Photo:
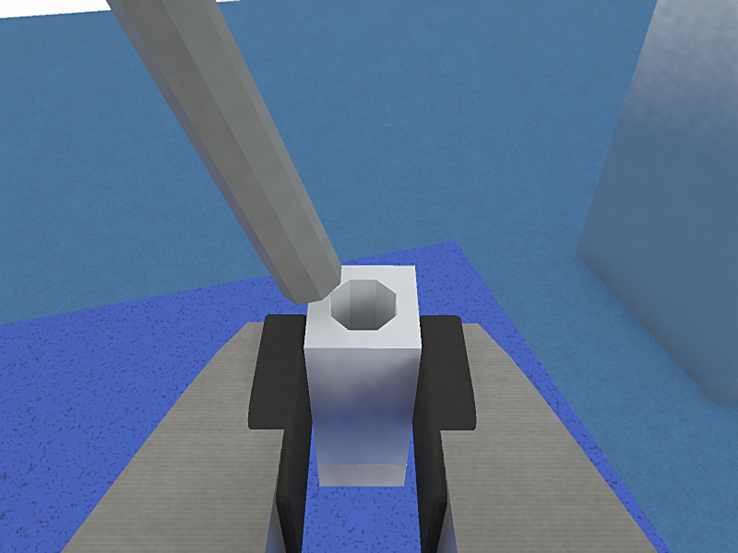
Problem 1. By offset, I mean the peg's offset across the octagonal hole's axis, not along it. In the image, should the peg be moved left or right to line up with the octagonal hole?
Right
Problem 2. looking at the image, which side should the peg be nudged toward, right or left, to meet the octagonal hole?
right
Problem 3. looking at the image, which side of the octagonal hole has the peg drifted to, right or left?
left
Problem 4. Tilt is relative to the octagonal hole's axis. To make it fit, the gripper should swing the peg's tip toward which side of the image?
Left
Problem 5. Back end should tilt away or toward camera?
toward
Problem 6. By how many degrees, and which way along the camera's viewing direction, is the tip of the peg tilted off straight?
4° toward the camera
